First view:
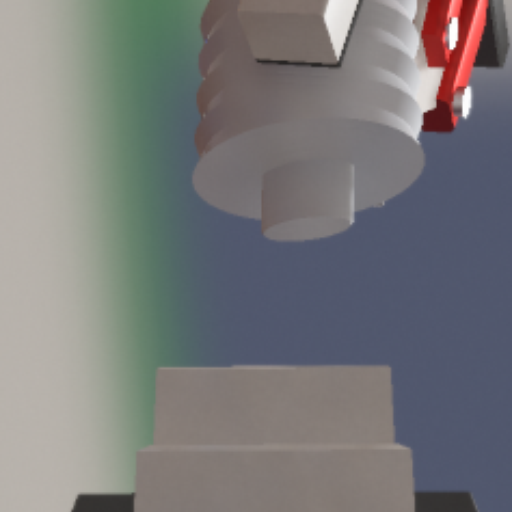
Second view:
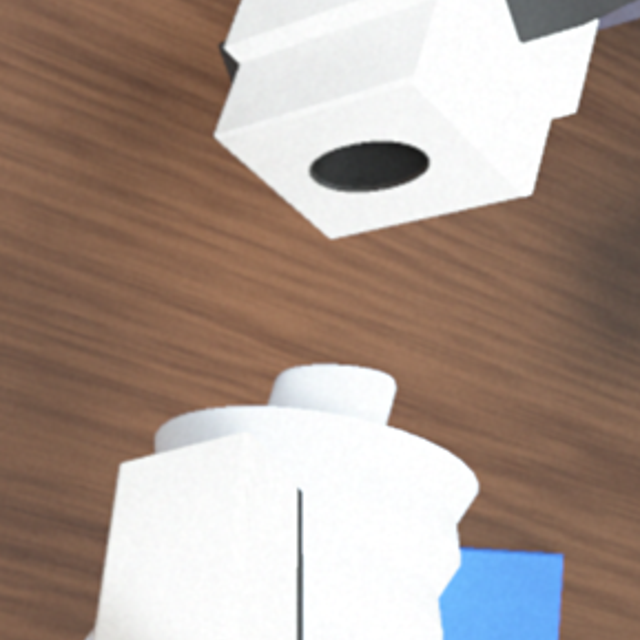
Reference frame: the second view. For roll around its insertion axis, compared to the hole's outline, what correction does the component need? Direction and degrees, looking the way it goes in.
Counterclockwise 15°
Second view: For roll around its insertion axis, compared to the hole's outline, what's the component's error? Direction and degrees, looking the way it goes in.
Clockwise 15°
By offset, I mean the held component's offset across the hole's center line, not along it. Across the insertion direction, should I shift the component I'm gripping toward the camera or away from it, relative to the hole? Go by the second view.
I should shift it away from the camera.
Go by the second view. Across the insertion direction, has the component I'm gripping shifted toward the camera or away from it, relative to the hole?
It has shifted toward the camera.
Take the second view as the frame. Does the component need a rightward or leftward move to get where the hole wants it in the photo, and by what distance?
Leftward, 3 mm
